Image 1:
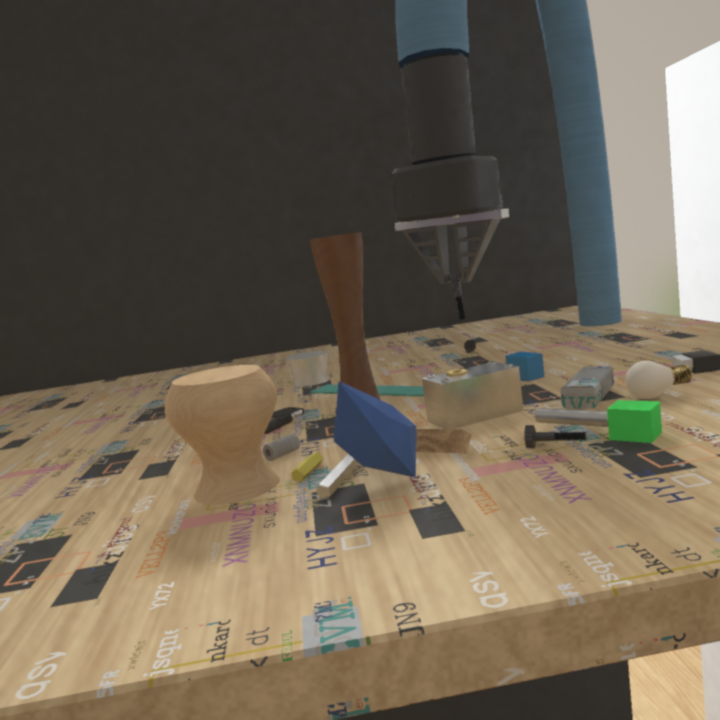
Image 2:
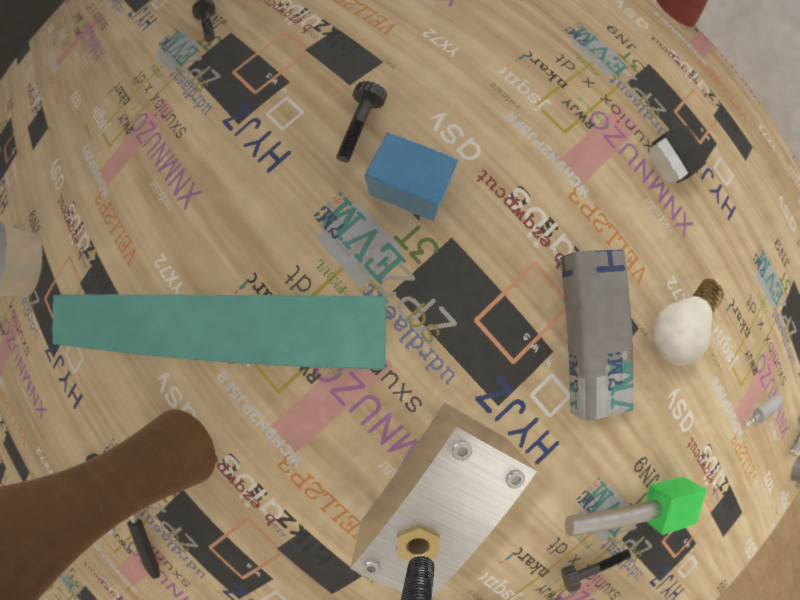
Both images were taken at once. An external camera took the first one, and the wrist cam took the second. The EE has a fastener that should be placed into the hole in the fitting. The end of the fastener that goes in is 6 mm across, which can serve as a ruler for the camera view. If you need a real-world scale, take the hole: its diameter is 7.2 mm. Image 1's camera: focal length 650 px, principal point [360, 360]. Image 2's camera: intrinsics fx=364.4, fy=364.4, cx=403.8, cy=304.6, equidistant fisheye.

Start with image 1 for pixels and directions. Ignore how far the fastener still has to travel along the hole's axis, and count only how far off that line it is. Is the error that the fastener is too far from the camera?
Yes
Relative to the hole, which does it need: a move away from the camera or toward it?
toward
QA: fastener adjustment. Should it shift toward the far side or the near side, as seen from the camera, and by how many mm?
Near side, 18 mm
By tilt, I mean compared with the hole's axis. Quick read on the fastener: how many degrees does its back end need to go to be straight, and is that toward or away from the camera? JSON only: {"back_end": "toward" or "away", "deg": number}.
{"back_end": "toward", "deg": 7}
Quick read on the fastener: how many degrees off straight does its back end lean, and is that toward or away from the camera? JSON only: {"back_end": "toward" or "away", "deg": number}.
{"back_end": "away", "deg": 7}
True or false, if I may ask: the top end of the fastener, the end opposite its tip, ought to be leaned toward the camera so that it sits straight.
True
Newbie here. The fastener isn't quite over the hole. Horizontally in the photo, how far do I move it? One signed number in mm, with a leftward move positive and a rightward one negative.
+9 mm
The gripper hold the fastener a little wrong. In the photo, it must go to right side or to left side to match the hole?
Left side
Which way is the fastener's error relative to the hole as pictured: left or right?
Right
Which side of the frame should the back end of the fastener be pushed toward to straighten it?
Right
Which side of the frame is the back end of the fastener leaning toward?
Left
